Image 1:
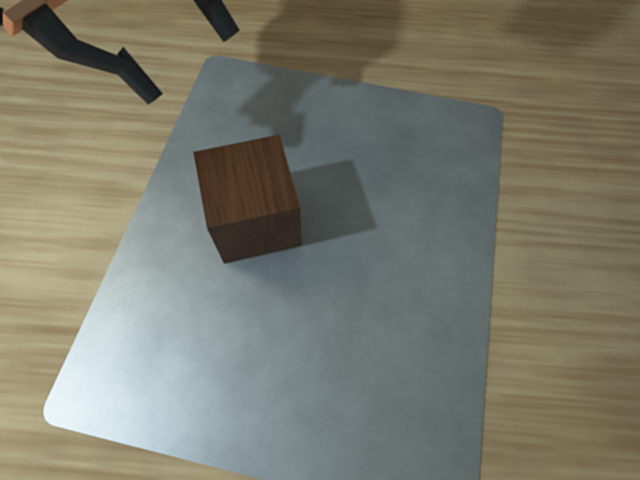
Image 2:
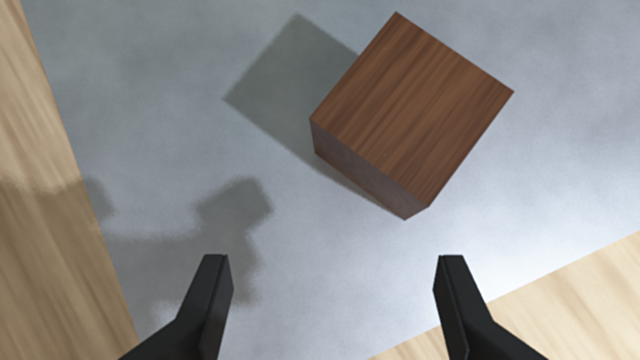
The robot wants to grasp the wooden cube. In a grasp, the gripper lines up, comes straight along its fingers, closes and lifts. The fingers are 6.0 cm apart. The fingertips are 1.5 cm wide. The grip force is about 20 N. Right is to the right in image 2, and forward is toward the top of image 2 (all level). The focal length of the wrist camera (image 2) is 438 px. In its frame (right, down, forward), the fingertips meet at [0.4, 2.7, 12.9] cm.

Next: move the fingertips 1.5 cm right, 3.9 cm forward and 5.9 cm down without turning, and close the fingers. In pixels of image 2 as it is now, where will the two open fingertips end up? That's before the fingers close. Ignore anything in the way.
[297, 179] and [433, 179]

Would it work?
No

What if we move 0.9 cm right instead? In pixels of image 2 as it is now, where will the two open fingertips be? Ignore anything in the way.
[260, 272] and [465, 272]

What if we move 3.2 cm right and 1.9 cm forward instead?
[339, 207] and [541, 207]

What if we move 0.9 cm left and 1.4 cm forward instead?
[201, 224] and [401, 224]

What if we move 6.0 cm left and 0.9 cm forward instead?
[35, 242] and [231, 242]

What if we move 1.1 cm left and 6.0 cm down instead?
[236, 268] and [376, 269]

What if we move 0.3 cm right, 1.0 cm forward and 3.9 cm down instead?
[263, 243] and [419, 243]
